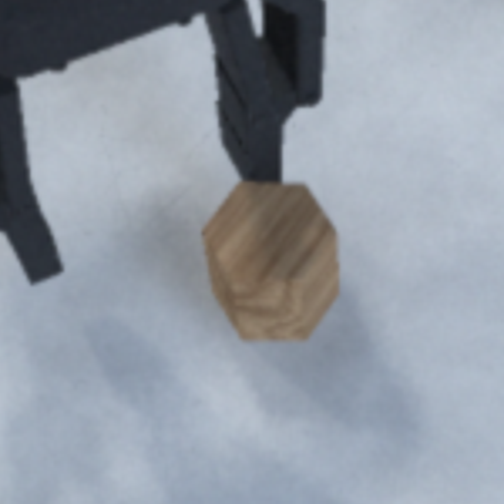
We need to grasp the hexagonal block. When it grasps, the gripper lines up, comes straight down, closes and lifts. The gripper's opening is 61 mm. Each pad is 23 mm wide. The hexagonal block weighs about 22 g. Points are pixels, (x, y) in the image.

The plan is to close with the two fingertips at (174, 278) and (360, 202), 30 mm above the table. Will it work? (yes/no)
yes
